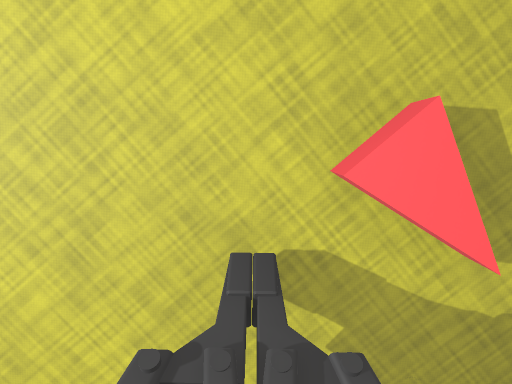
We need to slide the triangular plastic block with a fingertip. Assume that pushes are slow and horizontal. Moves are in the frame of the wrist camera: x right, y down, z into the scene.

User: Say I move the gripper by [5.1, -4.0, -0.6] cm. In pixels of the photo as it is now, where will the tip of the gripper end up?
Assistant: [422, 141]

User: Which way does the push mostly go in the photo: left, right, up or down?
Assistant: right

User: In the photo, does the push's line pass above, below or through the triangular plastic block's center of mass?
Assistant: Above it

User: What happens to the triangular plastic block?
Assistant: It slides, and turns clockwise by about 60° (seen from above).
